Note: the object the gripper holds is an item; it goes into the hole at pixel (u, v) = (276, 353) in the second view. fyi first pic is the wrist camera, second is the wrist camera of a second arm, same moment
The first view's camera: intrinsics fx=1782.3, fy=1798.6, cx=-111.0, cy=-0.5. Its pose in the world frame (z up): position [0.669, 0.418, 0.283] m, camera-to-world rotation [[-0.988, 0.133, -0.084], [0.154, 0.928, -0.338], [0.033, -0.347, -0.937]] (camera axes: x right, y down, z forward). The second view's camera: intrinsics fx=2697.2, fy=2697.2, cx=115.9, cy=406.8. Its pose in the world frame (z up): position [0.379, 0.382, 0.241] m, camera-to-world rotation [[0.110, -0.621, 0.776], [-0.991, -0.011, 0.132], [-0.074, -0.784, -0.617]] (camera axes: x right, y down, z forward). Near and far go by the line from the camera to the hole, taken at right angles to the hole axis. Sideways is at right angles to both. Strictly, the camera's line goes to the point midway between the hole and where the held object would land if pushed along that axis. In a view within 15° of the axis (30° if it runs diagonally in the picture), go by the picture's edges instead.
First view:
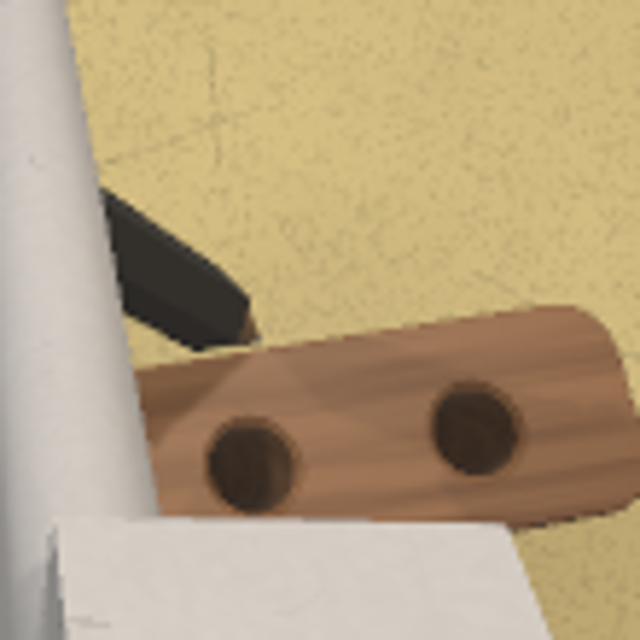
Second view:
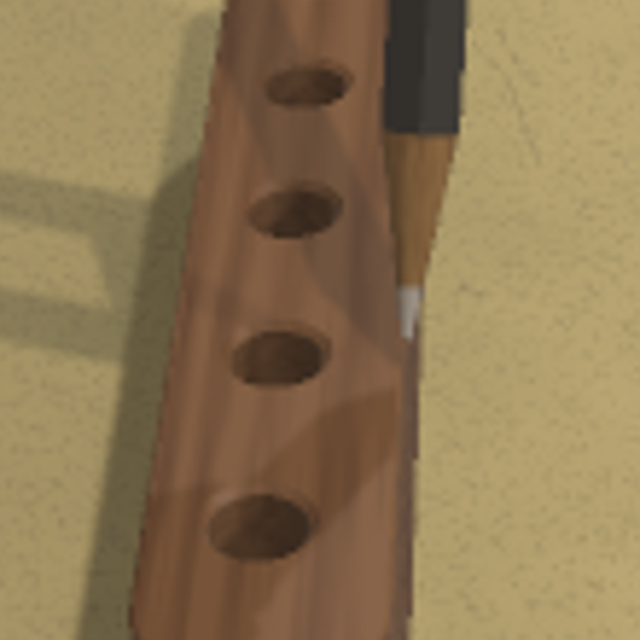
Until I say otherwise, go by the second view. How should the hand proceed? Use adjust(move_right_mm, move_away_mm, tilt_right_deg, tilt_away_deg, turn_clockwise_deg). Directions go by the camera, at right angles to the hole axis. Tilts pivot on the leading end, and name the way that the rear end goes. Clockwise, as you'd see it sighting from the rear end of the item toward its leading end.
adjust(-14.2, 3.7, -5, -26, 0)
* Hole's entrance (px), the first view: x=253, y=467
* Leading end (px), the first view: x=257, y=339
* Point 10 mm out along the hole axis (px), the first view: x=273, y=458
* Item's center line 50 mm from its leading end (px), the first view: x=135, y=266
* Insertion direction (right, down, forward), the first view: [-0.03, 0.35, 0.94]
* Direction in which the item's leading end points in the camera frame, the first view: [0.42, 0.30, 0.86]
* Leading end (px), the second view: x=406, y=338
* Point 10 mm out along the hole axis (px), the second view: x=272, y=279
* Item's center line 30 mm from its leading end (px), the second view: x=424, y=57
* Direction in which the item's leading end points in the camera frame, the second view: [-0.04, 0.98, 0.22]
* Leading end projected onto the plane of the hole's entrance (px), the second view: x=406, y=369
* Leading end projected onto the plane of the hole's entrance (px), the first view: x=249, y=345
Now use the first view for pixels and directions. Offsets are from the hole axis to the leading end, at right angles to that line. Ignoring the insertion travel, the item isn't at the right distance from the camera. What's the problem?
It's too far from the camera.
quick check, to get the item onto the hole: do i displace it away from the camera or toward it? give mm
toward the camera, 7.8 mm
